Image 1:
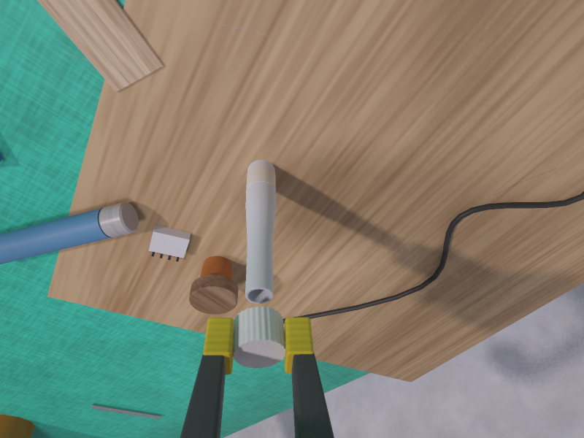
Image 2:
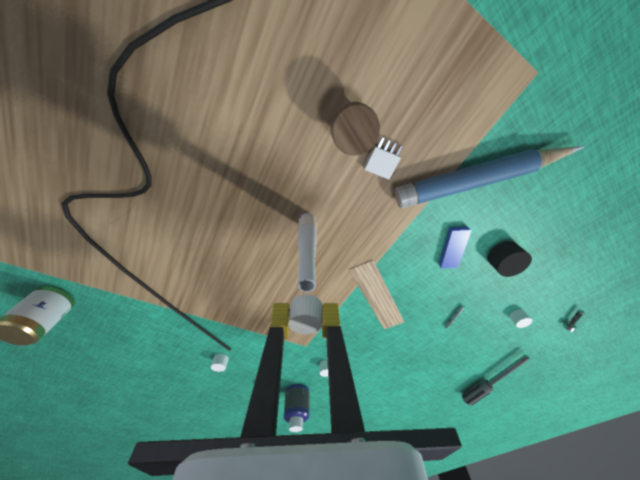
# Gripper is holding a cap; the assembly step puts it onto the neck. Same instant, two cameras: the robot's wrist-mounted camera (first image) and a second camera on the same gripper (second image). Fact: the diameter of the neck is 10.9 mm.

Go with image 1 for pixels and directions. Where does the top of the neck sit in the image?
(259, 296)

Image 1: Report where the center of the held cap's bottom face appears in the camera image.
(258, 321)

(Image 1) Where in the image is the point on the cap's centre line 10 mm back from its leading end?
(259, 346)

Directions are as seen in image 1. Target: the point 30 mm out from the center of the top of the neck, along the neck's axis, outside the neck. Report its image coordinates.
(257, 371)

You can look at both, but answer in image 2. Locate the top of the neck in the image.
(306, 285)

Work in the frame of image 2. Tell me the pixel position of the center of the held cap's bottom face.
(306, 304)

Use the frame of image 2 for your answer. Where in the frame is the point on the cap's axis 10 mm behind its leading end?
(305, 319)

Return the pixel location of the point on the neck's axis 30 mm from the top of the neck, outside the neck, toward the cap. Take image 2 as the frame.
(306, 328)

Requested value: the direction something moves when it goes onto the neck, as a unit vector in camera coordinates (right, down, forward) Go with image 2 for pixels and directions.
[-0.06, -0.56, 0.83]

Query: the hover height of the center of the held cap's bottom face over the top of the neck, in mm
12.6 mm

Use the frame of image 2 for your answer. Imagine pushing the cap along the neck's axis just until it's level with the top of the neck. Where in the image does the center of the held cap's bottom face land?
(306, 288)

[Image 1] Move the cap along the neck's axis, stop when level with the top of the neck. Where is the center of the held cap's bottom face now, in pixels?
(259, 292)

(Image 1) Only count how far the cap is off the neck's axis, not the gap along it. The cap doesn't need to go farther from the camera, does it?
Yes, it does.

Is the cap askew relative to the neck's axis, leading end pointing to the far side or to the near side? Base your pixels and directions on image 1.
far side

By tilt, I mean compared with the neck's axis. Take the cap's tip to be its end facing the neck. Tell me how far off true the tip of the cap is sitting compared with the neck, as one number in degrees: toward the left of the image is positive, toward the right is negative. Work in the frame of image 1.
3°

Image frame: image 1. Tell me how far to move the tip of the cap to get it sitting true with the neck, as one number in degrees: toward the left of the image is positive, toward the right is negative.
-3°
